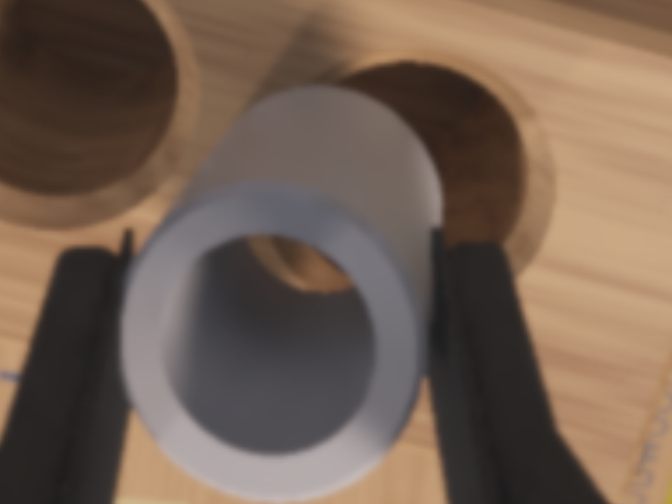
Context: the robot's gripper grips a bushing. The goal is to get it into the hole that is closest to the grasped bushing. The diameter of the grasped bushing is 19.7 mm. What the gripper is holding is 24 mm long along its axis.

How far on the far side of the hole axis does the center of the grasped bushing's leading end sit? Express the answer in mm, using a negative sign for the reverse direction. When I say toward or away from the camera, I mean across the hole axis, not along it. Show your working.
Leading end at [321, 207], hole at [408, 188]
Gap along the axis ≈ 2.1 mm
Pushed straight in, it lands at [321, 194]
Its miss has a component of 2.4 px further from the camera
Scale that way ≈ 11.28 px/mm
Offset = 2.4 / 11.28 = 0.2 mm
Answer: 0.2
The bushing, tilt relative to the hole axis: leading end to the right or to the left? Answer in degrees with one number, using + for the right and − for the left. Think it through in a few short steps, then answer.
Leading end at [321, 207]
20 mm back along its center line: [278, 316]
If it were straight, that would be at [315, 366]
The difference has a component of 35.3 px to the left
At about 15.41 px/mm, that's 35.3 / 15.41 = 2.3 mm
Its tail end leans asin(2.3 / 20) = 7° that way, so its leading end points to the right
Answer: 7
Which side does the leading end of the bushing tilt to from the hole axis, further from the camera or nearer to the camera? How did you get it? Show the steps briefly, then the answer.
Leading end at [321, 207]
20 mm back along its center line: [278, 316]
If it were straight, that would be at [315, 366]
The difference has a component of 47.8 px nearer to the camera
At about 14.22 px/mm, that's 47.8 / 14.22 = 3.4 mm
Its tail end leans asin(3.4 / 20) = 10° that way, so its leading end points further from the camera
Answer: Further
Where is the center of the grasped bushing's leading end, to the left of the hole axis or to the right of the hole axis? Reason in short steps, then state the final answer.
Leading end at [321, 207], hole at [408, 188]
Gap along the axis ≈ 2.1 mm
Pushed straight in, it lands at [321, 194]
Its miss has a component of 87.0 px to the left
Scale that way ≈ 12.01 px/mm
Offset = 87.0 / 12.01 = 7.2 mm
Answer: Left
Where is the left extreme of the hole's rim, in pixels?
[283, 193]
